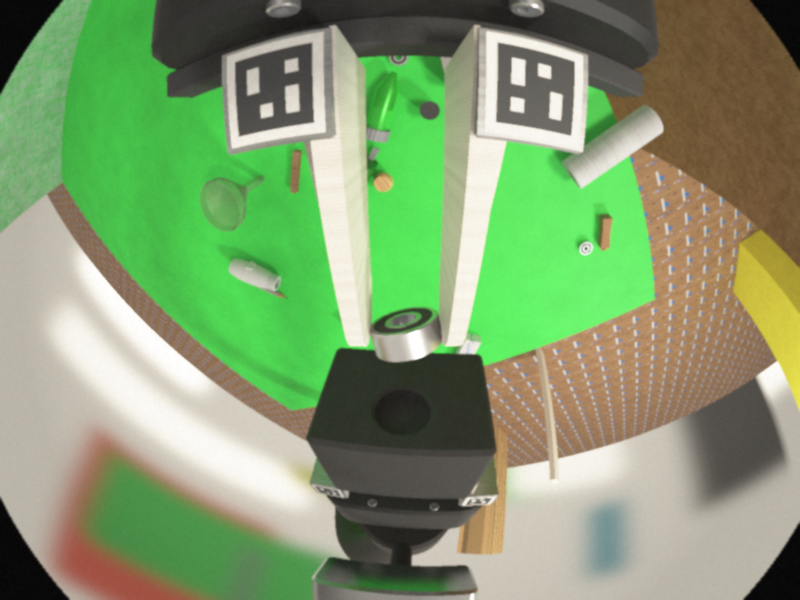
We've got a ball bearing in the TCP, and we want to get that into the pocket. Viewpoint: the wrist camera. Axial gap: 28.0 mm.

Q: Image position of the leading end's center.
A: (409, 343)
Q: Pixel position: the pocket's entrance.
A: (402, 409)
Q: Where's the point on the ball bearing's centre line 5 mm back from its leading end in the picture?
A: (404, 326)
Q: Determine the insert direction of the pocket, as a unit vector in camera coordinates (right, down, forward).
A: [0.00, 0.84, 0.54]
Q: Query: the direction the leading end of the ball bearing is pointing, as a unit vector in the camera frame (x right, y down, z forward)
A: [0.23, 0.93, 0.27]
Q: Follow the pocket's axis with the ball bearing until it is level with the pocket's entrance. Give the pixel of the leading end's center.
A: (408, 404)
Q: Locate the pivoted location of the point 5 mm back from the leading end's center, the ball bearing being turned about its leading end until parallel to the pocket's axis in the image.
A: (409, 329)
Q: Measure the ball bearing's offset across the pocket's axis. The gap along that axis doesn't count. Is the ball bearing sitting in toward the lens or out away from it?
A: out
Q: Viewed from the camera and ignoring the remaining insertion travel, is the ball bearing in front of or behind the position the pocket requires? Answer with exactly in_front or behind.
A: behind
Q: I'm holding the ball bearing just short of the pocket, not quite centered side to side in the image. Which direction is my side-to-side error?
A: Rightward.
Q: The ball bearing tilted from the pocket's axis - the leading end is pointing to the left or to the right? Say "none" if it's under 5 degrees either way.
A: Right
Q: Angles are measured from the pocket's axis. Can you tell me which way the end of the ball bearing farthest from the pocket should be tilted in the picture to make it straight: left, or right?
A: Right
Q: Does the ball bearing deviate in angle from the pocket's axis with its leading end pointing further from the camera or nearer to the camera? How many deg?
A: Nearer, 16.7 degrees
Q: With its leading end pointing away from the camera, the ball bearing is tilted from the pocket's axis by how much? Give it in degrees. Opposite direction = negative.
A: -16.7
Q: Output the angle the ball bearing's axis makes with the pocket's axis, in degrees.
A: 21.2 degrees
